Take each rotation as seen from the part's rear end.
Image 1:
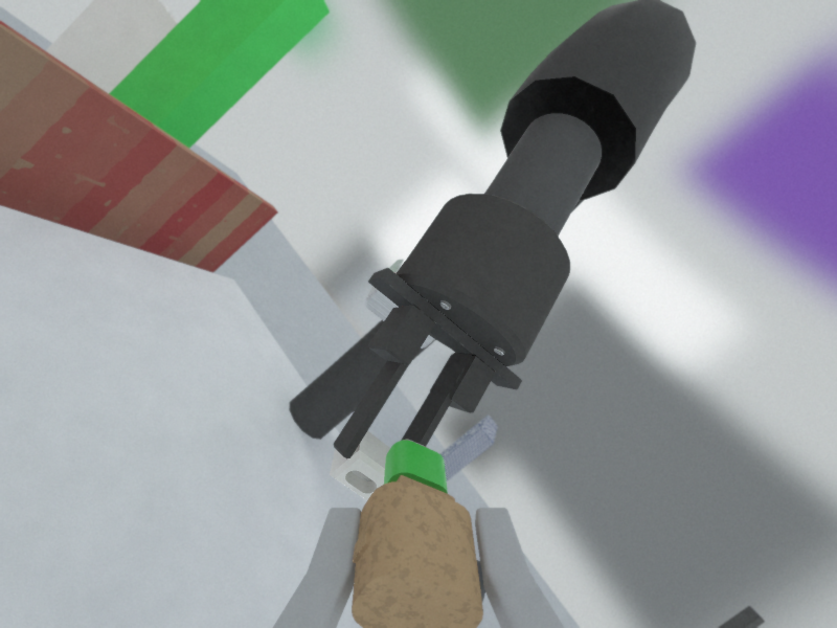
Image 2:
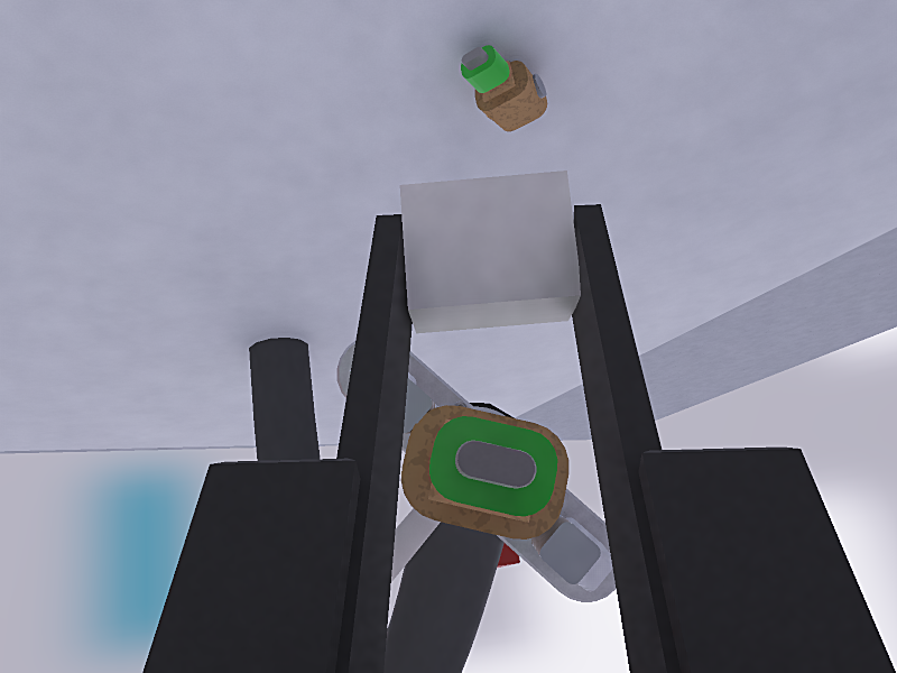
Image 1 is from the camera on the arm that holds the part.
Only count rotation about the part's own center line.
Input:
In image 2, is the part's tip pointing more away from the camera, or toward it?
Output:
toward
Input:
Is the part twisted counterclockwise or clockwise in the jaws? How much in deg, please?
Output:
29° clockwise
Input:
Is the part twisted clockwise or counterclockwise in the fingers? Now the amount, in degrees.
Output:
29° clockwise
